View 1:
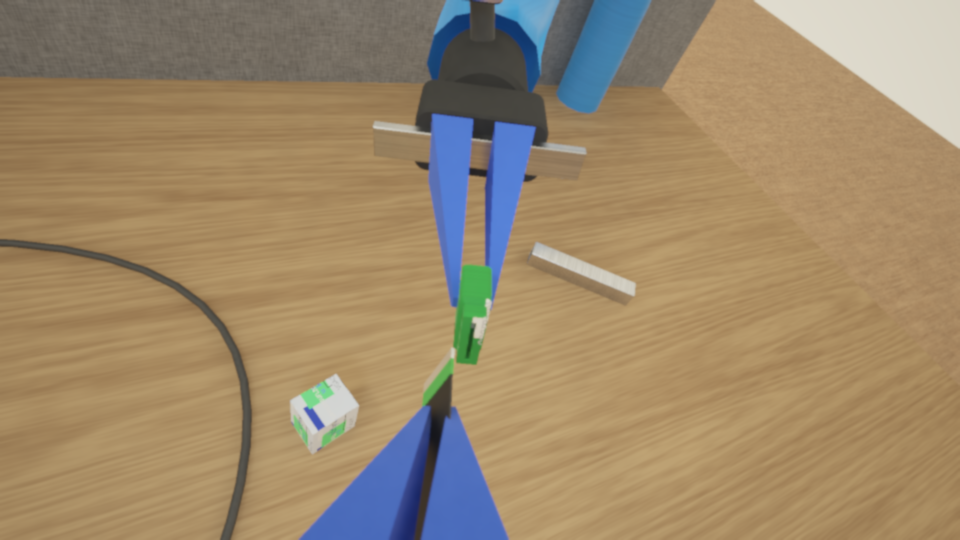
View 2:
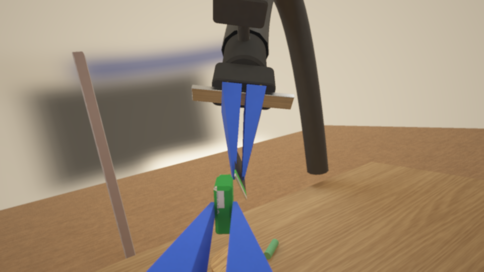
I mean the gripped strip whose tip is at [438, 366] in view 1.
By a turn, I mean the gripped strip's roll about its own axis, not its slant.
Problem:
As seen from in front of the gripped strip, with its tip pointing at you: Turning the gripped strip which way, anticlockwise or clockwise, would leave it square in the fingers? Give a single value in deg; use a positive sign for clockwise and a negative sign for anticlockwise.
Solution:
28
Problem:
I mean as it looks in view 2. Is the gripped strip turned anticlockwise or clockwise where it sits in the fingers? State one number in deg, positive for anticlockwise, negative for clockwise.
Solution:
28
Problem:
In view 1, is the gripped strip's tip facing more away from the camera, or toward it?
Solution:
away
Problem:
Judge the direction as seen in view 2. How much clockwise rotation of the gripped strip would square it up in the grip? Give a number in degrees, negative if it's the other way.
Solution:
28
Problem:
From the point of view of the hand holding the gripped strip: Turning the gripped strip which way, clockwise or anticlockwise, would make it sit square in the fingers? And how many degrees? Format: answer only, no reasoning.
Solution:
anticlockwise, 28 degrees
